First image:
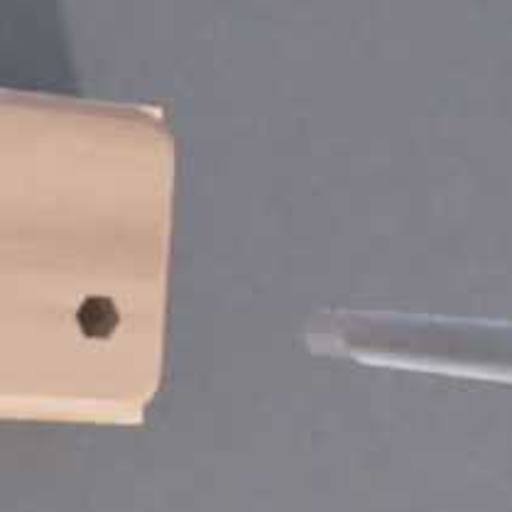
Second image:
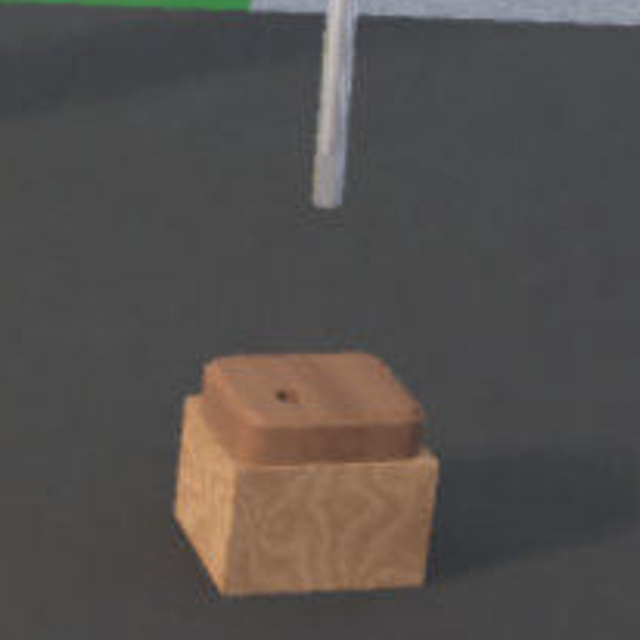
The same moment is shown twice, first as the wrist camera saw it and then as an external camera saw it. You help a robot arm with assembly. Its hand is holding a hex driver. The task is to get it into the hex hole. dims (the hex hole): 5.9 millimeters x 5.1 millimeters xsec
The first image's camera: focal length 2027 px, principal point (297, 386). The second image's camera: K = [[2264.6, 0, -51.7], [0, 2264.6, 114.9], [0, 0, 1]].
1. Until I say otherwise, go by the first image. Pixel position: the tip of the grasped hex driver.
(322, 331)

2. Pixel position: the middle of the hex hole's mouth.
(98, 317)

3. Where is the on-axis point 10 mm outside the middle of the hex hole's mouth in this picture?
(130, 318)

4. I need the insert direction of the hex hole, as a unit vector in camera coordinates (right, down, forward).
[-0.45, -0.05, 0.89]

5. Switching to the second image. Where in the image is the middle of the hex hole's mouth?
(289, 396)

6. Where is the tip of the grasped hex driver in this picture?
(326, 204)

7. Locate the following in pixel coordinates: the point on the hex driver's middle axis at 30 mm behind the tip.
(339, 39)

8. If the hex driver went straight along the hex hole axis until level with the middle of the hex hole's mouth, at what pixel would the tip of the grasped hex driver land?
(302, 416)

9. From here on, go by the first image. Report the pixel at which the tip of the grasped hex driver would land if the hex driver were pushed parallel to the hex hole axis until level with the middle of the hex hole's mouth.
(162, 324)

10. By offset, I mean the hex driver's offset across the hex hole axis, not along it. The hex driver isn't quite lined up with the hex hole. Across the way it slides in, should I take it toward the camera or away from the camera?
toward

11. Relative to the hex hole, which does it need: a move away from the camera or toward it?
toward

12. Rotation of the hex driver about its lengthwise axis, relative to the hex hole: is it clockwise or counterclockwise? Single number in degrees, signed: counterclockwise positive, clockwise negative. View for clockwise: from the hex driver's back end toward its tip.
2

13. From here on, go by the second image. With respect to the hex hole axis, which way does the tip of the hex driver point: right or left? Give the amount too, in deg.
Right, 2 degrees
